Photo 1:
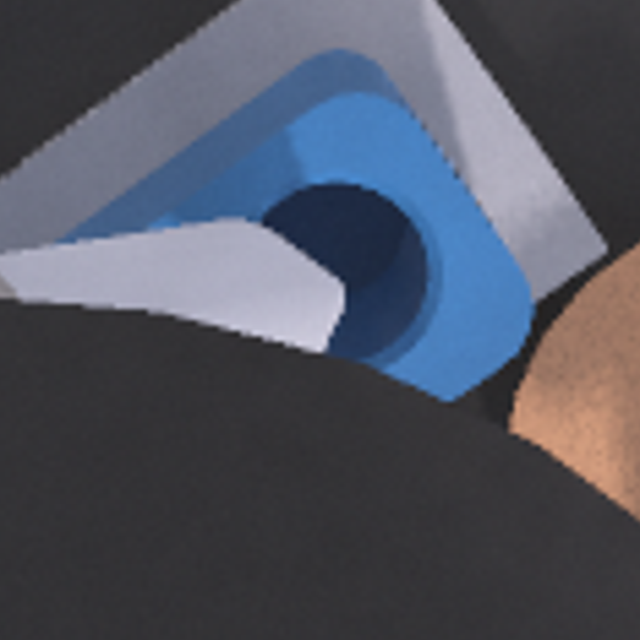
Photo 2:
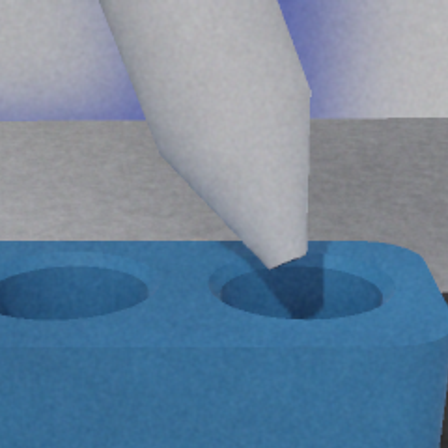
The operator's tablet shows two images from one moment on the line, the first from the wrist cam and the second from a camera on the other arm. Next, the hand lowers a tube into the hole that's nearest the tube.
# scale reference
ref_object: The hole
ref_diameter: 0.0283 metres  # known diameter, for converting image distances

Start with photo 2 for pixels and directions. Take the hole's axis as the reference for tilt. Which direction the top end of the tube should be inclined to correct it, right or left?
It should be inclined to the right.
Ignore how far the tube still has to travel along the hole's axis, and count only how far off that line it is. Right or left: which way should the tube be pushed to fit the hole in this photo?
It should be pushed to the right.
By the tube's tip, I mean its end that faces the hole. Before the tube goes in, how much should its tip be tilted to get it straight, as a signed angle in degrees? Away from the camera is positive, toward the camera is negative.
+23°
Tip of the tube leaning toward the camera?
Yes
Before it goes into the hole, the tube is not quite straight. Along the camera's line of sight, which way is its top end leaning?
Away from the camera
